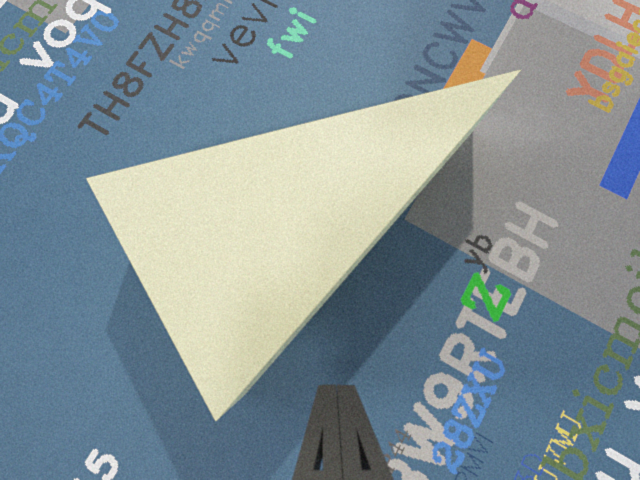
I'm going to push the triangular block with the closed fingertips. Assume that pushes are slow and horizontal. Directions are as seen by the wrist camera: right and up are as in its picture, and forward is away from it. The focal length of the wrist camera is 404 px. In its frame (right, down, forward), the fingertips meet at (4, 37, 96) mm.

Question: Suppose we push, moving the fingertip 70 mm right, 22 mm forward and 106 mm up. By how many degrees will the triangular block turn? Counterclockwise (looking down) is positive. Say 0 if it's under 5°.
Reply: 0

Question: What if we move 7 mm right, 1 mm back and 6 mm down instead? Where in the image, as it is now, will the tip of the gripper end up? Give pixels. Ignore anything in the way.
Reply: (366, 422)
